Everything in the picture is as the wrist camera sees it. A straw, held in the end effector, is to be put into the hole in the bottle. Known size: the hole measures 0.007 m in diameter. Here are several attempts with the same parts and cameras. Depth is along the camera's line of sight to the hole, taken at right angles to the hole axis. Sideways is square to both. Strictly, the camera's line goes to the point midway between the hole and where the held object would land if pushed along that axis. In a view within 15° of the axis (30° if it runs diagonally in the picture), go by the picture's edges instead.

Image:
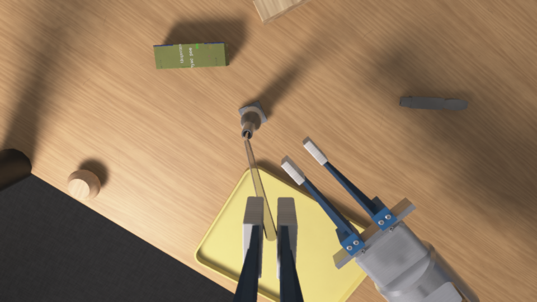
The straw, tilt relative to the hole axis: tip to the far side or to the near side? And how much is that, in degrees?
2.6° to the far side
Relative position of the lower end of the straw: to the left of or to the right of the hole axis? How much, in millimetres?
2.2 mm right
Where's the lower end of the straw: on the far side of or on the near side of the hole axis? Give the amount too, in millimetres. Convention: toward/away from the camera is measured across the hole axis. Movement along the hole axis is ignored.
6.9 mm to the far side
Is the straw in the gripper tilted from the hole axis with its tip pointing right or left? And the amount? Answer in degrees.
8.1° left
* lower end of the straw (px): (246, 142)

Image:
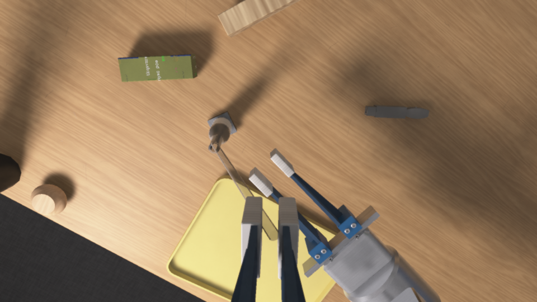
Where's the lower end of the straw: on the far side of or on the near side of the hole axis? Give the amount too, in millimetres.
6.2 mm to the near side
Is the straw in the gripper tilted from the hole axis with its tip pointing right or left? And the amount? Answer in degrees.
14.8° left
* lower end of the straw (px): (213, 143)

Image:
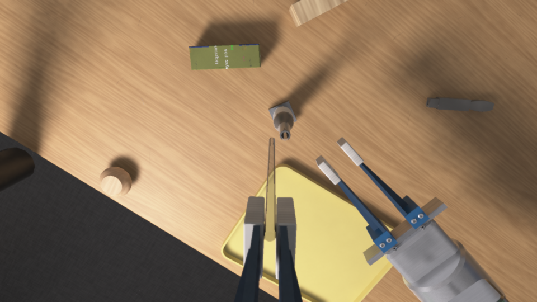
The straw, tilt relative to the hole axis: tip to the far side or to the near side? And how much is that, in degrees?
0.6° to the far side
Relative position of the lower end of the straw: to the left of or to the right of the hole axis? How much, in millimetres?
12.4 mm left
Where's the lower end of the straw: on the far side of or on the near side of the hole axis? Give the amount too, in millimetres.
1.3 mm to the far side
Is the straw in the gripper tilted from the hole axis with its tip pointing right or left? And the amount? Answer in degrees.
0.0°
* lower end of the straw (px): (272, 140)

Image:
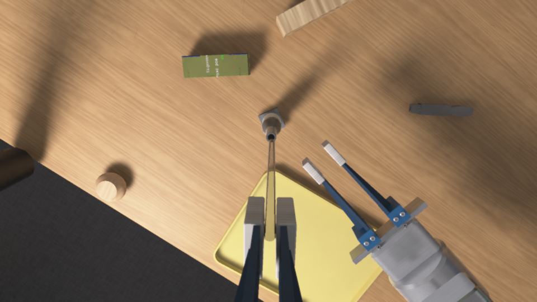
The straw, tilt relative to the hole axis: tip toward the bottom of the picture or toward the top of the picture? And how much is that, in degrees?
1.9° up
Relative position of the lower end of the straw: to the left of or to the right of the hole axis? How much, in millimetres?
0.9 mm right
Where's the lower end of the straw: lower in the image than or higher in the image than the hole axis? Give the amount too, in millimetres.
1.2 mm higher
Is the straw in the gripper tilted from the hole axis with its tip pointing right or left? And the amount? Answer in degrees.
0.1° left
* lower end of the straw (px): (271, 141)

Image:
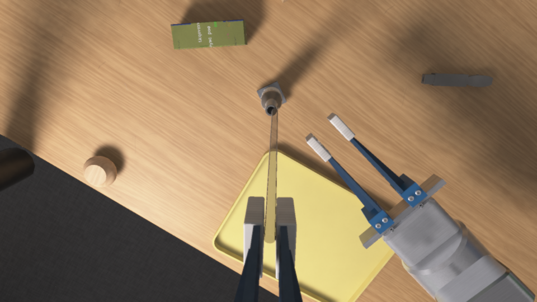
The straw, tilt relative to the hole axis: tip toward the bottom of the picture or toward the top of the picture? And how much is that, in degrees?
11.2° up
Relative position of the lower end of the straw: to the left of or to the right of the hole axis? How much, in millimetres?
3.4 mm right
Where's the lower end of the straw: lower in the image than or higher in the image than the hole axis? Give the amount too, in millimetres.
0.5 mm lower
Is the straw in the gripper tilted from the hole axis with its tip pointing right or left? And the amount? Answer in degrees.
1.0° right
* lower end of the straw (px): (274, 111)

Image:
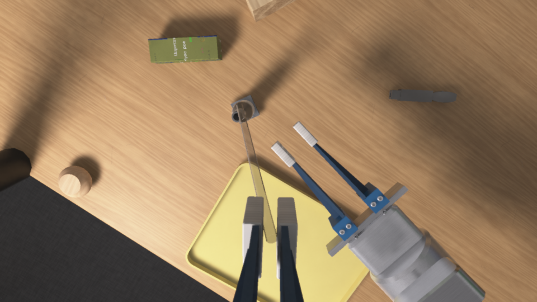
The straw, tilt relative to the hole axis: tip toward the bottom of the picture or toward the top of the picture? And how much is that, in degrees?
18.9° up
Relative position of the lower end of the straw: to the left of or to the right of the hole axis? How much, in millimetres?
4.0 mm right
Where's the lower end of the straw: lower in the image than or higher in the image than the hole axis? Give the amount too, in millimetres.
11.0 mm higher
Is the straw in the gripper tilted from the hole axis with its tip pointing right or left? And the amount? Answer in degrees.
10.5° left
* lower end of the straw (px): (239, 105)

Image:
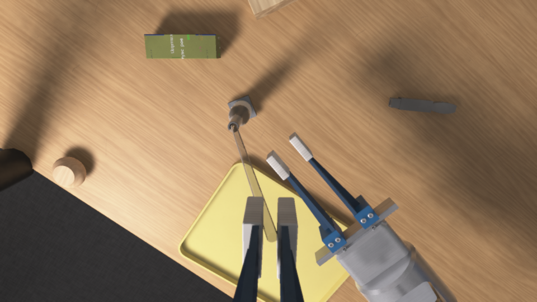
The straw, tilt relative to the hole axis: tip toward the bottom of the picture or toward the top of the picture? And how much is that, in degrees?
5.8° up
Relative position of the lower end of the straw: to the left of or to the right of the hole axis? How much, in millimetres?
1.3 mm right
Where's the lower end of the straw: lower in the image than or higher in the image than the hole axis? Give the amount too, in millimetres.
1.5 mm higher
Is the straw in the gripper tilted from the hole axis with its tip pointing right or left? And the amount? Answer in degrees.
12.7° left
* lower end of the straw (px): (233, 126)

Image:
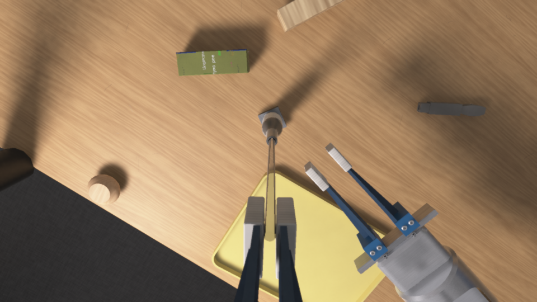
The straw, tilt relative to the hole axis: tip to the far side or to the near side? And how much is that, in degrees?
0.0°
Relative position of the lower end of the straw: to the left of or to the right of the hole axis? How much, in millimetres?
0.0 mm
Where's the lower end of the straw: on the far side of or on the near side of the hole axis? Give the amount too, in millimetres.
0.0 mm
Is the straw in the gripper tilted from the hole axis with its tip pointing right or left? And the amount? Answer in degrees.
0.0°
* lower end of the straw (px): (271, 141)
